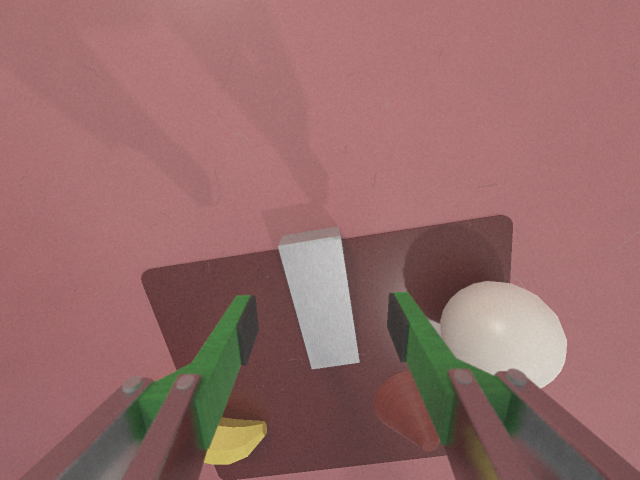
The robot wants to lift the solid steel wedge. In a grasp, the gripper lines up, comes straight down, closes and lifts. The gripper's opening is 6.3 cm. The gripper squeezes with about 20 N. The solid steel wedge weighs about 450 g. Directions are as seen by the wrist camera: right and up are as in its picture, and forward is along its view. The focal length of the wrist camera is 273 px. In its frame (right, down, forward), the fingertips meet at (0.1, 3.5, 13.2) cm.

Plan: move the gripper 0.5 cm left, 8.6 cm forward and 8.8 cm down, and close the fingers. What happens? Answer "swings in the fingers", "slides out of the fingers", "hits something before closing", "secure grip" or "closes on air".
closes on air

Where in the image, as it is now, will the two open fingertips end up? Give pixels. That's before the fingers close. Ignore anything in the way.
(276, 393) and (354, 392)

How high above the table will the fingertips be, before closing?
1.1 cm
